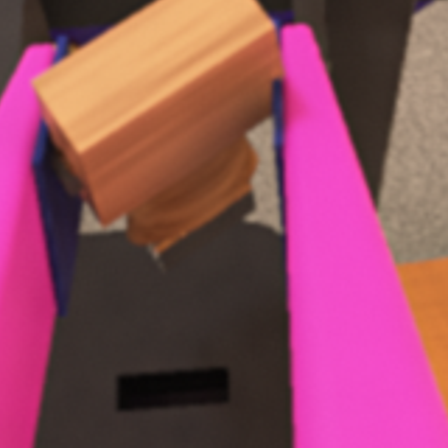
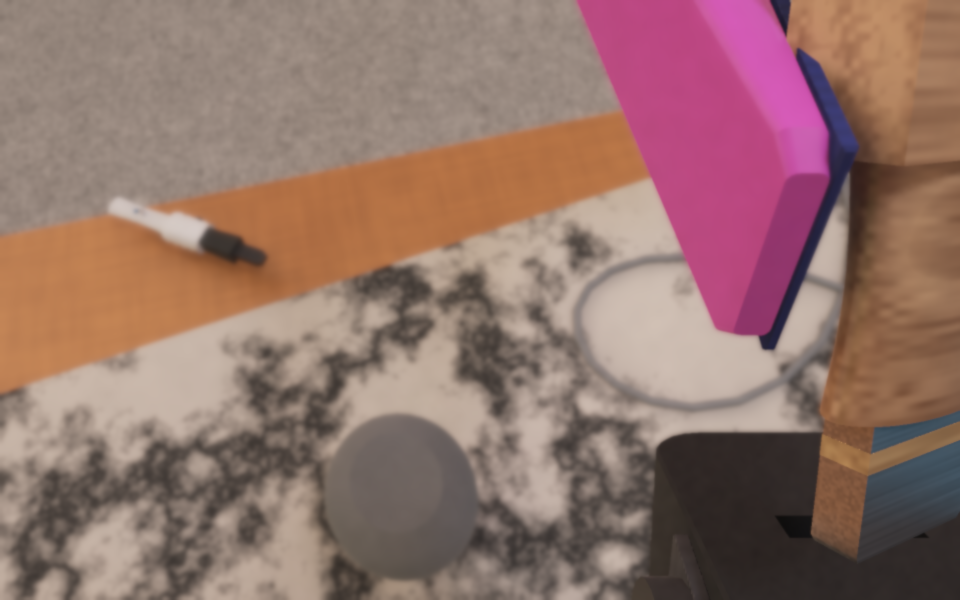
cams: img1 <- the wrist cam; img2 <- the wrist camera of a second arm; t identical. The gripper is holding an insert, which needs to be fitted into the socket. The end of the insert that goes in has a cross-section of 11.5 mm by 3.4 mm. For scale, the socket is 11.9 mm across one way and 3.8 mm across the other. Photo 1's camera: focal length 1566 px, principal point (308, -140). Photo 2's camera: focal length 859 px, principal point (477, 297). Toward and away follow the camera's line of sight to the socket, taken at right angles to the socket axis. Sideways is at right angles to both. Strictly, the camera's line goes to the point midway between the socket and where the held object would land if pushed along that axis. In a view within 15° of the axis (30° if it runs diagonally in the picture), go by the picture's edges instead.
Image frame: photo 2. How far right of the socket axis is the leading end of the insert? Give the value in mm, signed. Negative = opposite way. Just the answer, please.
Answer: 2.5
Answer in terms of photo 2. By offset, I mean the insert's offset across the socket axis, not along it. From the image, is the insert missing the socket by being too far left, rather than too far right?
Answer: No
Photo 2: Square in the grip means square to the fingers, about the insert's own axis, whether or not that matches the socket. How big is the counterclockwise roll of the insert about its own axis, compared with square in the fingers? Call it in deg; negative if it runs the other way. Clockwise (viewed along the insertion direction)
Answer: 31.5
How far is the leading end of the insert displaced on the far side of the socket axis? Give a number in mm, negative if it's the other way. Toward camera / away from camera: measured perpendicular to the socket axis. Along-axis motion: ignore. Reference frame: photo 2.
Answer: -14.6
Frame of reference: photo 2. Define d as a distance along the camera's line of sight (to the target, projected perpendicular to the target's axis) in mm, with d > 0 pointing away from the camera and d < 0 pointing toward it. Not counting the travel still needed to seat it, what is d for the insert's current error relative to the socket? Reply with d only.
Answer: -14.6
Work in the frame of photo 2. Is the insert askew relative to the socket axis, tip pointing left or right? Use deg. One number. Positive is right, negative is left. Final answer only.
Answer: -0.5
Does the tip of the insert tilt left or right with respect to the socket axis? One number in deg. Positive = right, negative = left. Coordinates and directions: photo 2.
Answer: -0.5
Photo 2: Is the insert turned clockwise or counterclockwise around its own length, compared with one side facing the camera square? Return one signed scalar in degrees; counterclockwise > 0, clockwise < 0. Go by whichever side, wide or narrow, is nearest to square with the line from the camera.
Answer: -30.4
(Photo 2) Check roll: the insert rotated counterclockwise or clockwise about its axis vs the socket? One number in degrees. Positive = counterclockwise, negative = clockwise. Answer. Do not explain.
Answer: 31.5
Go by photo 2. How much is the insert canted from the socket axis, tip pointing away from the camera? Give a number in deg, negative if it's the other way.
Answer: 0.9
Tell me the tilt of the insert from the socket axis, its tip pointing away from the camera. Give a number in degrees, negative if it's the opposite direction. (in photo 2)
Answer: 0.9
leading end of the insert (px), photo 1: (202, 228)
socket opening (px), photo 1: (172, 389)
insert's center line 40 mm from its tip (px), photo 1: (155, 60)
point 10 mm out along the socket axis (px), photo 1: (161, 364)
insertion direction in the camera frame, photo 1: [0.04, 0.53, 0.85]
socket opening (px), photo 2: (850, 526)
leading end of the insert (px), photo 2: (886, 528)
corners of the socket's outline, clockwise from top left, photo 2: (774, 515), (908, 515), (929, 537), (789, 537)
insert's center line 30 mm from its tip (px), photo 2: (951, 75)
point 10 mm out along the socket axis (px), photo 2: (863, 418)
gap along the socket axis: 7.8 mm
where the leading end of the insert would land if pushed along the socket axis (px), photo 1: (209, 252)
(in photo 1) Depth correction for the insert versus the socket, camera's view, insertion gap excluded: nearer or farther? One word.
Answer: nearer
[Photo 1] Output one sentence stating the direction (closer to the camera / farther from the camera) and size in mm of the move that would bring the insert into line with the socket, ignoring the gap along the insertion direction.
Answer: Move it 12.1 mm closer to the camera.
